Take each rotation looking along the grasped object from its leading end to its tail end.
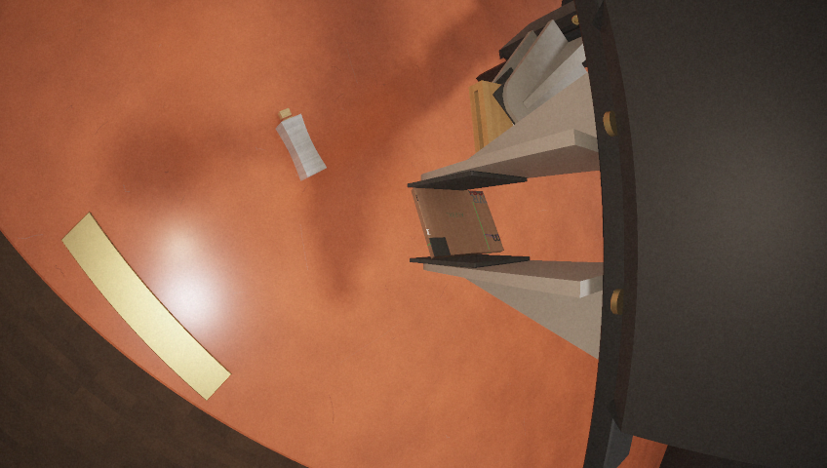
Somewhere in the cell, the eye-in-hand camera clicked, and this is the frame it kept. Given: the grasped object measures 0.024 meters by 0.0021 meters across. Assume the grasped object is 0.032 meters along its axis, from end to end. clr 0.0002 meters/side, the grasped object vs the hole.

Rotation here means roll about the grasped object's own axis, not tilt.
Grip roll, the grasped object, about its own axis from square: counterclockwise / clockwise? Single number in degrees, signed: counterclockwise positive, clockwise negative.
-24
